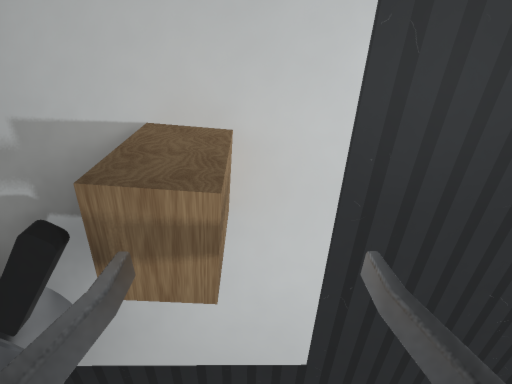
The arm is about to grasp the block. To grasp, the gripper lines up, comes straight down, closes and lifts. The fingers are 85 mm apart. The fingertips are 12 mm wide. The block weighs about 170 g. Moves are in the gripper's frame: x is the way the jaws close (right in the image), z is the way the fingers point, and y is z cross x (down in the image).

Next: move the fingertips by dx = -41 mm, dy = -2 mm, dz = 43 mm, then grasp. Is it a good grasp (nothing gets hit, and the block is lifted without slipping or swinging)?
Yes
